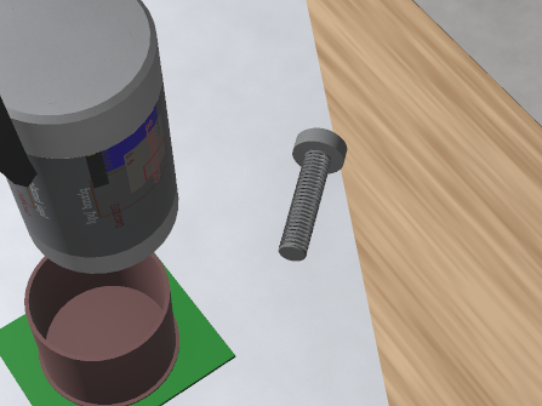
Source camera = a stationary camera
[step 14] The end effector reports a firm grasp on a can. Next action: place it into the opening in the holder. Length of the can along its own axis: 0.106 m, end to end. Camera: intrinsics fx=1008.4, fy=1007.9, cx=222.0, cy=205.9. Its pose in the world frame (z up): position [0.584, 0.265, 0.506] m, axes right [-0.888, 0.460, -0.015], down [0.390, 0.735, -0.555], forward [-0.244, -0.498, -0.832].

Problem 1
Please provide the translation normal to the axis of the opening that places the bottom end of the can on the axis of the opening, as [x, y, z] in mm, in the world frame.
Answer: [8.5, -10.5, 0.0]
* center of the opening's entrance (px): (97, 294)
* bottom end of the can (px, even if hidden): (102, 207)
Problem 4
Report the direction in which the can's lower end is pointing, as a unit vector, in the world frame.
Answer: [-0.04, -0.04, -1.00]
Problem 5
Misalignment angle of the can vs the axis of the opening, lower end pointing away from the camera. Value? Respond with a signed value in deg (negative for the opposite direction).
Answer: 3
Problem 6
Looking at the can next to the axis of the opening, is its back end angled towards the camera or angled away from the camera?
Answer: towards
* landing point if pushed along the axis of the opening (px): (122, 304)
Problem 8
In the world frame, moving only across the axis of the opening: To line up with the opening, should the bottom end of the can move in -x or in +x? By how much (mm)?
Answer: 9 mm +x
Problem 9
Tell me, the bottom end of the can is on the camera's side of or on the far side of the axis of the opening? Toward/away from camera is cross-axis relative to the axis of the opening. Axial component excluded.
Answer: camera's side
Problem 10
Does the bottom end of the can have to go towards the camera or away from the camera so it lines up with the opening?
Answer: away
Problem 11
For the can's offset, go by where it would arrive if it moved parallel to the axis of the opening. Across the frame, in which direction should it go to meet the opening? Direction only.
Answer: left
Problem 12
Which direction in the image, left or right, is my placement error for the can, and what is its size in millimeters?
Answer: Right, 11 mm
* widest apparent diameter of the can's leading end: 144 px
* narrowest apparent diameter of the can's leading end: 121 px
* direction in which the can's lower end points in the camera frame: [0.03, 0.51, 0.86]
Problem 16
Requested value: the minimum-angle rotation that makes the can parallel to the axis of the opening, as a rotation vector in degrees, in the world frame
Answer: [2, -2, 0]
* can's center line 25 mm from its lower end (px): (93, 174)
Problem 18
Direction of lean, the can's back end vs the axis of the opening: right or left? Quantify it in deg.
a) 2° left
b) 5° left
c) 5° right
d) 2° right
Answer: a
